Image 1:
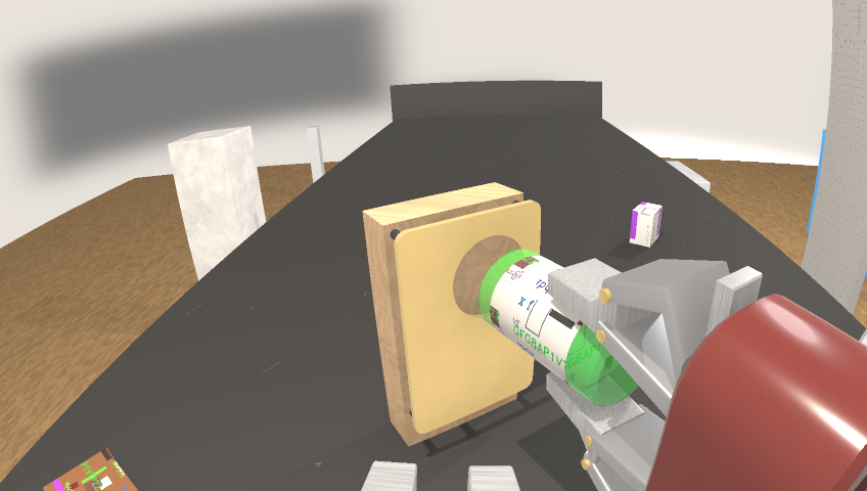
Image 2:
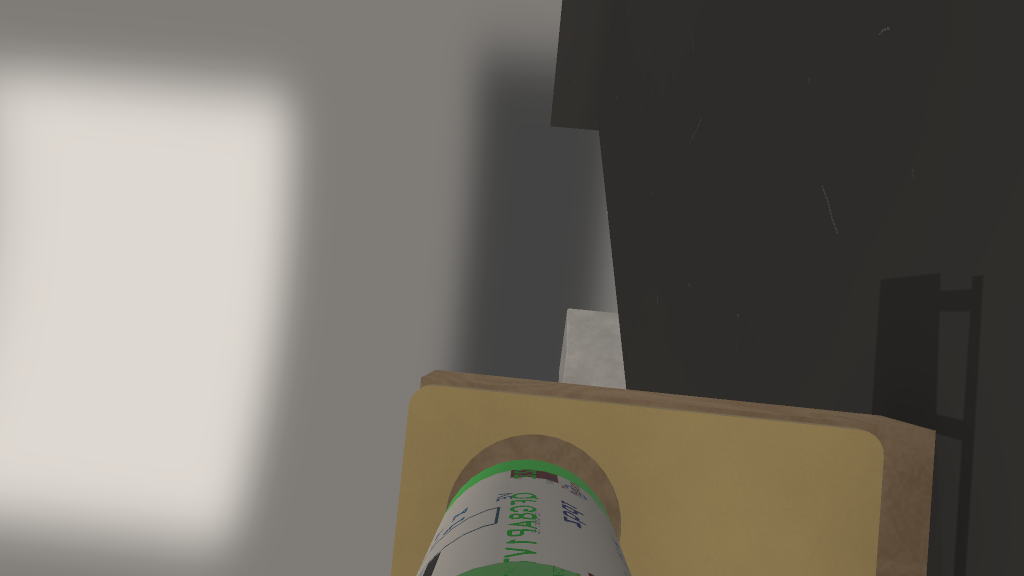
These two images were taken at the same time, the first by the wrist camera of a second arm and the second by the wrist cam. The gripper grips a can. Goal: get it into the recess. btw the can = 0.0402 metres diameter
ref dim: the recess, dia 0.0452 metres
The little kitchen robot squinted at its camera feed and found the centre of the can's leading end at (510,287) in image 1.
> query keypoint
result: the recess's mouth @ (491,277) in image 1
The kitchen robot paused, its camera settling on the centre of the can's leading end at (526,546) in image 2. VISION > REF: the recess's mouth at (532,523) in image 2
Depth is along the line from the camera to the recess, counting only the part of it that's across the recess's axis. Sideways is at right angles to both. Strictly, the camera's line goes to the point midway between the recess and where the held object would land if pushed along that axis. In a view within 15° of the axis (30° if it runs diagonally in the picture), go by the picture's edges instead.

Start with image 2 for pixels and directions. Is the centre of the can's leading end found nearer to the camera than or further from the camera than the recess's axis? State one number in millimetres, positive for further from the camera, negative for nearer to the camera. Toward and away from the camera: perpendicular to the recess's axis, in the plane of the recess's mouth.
0
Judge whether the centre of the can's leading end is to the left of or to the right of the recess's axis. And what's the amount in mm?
left, 1 mm
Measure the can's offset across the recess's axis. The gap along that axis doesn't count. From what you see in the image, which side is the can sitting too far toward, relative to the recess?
The left
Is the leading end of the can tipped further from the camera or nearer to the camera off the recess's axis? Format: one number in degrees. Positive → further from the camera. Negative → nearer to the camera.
0
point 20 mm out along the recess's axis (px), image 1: (515,293)
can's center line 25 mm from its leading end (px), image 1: (544,308)
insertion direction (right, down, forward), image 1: [-0.48, -0.32, 0.82]
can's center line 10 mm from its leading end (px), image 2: (525,563)
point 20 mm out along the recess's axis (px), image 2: (532,553)
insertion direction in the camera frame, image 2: [0.04, 0.05, 1.00]
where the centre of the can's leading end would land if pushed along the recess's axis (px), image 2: (527,522)
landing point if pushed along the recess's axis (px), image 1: (491,274)
